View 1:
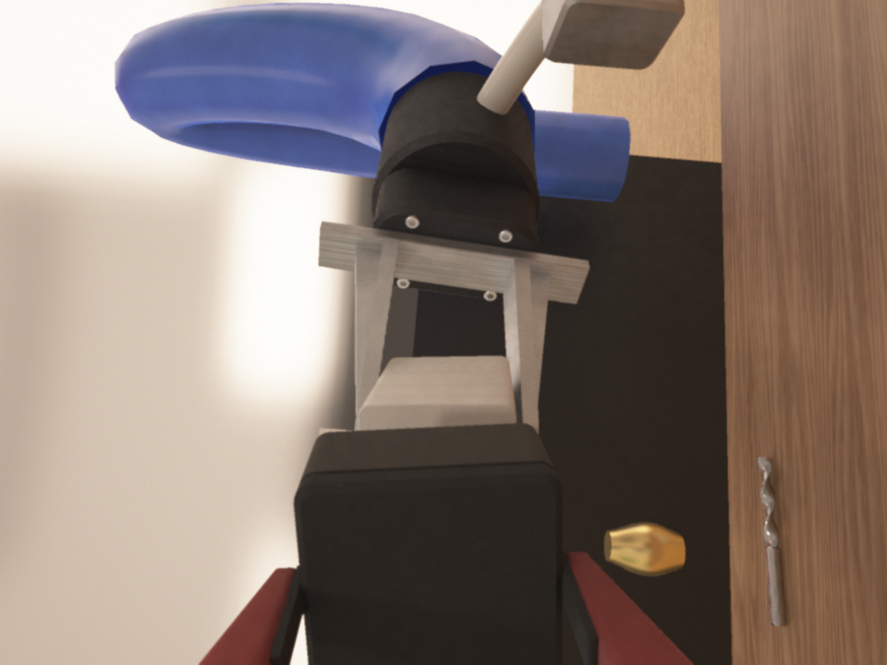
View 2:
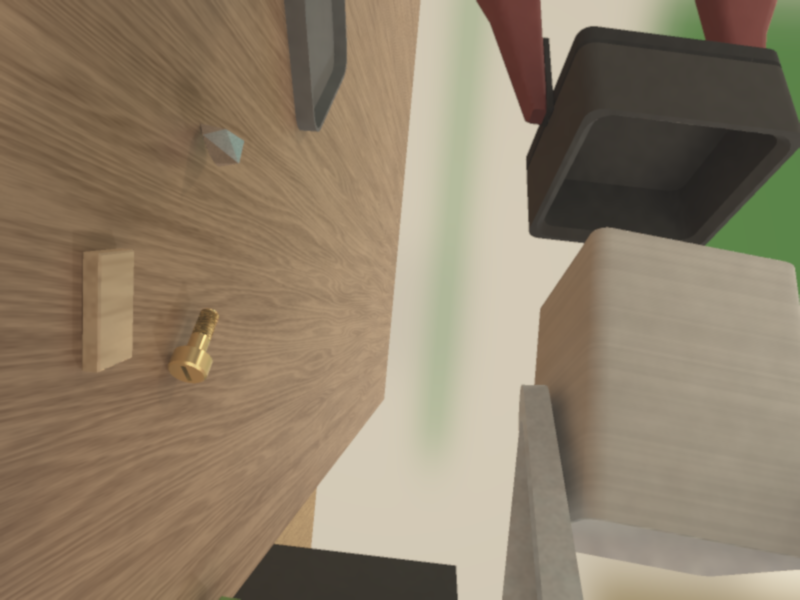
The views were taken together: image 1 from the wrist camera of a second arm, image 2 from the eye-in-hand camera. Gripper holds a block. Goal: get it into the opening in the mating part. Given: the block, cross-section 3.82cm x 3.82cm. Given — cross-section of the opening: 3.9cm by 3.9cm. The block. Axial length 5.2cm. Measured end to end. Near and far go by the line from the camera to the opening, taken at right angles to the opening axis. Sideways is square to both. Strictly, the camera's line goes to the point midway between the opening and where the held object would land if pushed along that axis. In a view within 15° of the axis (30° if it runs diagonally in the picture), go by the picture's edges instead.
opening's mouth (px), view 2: (650, 192)
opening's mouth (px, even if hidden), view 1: (430, 530)
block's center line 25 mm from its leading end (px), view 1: (444, 444)
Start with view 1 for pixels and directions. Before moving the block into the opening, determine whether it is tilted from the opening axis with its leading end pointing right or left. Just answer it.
left
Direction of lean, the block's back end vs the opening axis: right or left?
right
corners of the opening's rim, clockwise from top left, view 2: (599, 120), (786, 143), (689, 247), (541, 231)
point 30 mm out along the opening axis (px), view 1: (427, 470)
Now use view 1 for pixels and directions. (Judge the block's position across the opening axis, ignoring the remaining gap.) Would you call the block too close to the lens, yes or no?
No
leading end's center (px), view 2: (652, 291)
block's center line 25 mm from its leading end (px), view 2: (653, 405)
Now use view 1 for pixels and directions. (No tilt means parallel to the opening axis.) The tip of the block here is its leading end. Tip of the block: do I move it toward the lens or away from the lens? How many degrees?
Away from the lens, 2°
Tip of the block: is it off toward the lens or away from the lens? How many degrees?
Toward the lens, 2°
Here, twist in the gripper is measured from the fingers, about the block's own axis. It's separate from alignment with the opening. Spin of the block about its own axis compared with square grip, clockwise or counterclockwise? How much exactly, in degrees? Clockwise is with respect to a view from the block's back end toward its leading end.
10° clockwise
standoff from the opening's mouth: 26.0 mm
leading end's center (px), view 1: (438, 479)
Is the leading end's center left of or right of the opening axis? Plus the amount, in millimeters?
2.6 mm right
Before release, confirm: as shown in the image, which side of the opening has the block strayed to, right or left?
Right
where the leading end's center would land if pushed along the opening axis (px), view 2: (637, 192)
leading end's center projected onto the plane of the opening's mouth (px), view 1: (443, 532)
